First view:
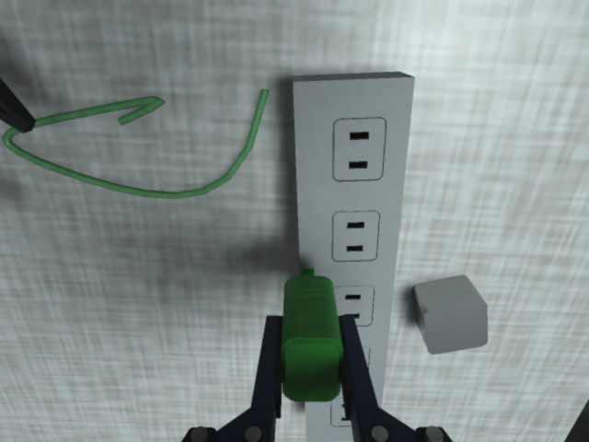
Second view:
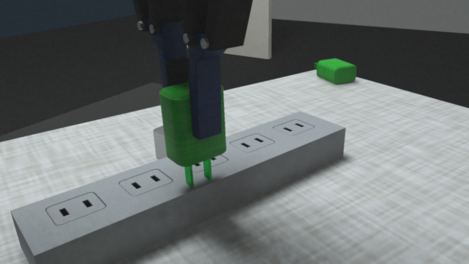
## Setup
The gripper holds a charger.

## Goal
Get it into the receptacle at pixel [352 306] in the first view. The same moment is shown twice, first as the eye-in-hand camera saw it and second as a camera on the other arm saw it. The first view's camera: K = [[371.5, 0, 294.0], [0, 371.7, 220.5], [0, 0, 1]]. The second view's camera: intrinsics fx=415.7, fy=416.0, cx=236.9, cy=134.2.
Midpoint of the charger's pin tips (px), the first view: (307, 280)
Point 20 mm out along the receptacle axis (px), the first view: (358, 334)
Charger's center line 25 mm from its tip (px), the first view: (309, 312)
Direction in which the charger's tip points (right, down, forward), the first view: [0.00, -0.44, 0.90]
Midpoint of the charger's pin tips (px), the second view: (199, 182)
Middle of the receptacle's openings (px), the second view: (203, 160)
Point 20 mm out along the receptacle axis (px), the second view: (201, 132)
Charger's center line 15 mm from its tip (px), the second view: (197, 159)
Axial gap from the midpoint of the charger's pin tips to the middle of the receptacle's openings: 1.4 mm
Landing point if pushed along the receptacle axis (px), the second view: (199, 184)
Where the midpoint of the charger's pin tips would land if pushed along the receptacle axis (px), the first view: (307, 278)

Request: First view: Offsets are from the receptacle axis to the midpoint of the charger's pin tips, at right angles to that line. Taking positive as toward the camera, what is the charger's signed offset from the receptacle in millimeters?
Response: +21.5 mm

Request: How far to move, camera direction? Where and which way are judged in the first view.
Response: 21.5 mm away from the camera.

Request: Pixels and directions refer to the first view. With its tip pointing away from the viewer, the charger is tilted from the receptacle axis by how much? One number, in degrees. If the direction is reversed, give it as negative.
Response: 1

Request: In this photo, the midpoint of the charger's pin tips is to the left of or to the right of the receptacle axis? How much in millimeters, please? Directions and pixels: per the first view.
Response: 21.1 mm left

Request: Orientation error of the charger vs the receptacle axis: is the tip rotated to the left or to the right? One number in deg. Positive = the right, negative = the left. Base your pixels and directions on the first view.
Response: 0

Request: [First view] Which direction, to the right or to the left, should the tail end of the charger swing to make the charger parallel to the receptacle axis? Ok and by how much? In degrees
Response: 0 degrees

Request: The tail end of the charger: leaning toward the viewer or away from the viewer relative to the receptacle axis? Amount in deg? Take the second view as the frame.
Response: 0 degrees

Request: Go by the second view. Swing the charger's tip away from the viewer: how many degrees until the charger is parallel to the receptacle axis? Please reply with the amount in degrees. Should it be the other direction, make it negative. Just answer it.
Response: 0

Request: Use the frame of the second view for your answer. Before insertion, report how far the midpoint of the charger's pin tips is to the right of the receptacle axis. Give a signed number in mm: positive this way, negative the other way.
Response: -3.7
